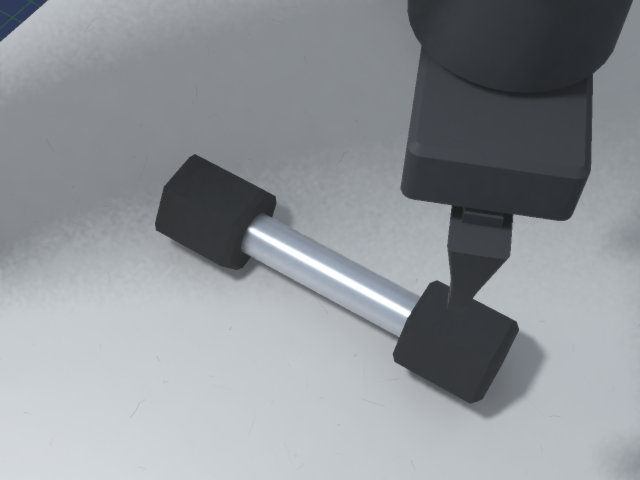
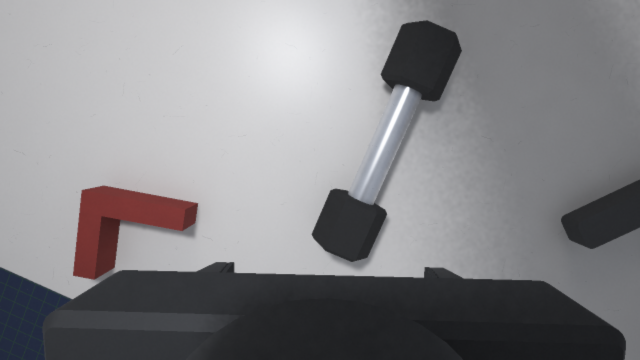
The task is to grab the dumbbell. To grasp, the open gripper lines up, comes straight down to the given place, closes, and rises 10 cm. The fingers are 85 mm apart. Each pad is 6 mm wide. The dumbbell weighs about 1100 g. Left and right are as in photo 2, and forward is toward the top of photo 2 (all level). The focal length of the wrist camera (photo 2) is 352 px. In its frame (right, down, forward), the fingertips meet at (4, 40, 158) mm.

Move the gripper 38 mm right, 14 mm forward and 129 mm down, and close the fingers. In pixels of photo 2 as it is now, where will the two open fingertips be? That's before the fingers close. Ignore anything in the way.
(324, 193) and (429, 195)

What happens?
The fingers miss it, and close on air.
